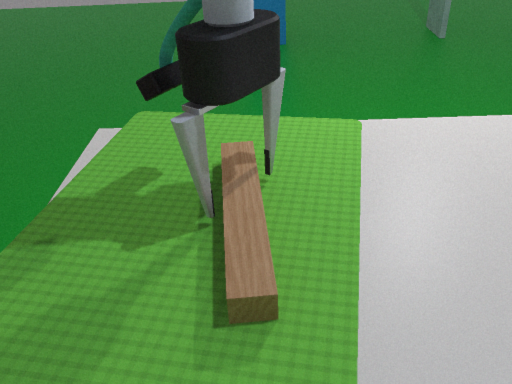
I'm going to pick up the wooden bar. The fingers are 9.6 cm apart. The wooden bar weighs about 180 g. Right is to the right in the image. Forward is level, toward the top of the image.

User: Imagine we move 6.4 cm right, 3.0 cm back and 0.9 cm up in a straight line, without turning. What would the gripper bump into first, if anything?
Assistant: The wooden bar
